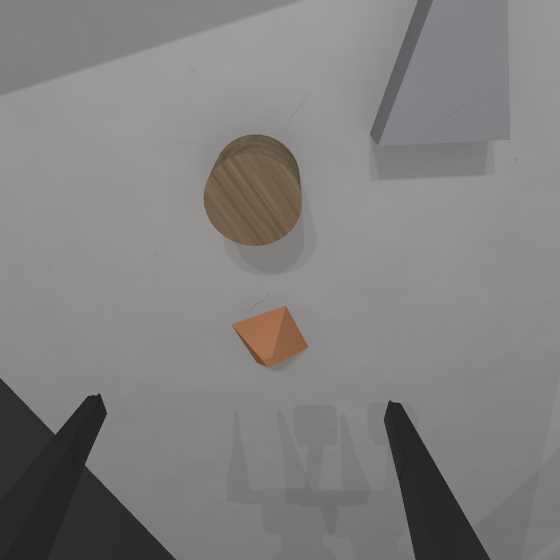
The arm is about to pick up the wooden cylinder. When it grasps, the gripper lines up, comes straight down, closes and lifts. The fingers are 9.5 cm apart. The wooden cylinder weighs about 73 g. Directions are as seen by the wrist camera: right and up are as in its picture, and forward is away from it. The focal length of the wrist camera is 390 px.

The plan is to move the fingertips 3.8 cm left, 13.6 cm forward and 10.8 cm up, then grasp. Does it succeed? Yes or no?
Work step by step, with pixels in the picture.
Open fingertips: (138, 182) and (277, 186)
Their height above the table: 1.1 cm
Way in: a finger hits the wooden cylinder at (276, 197).
Answer: No
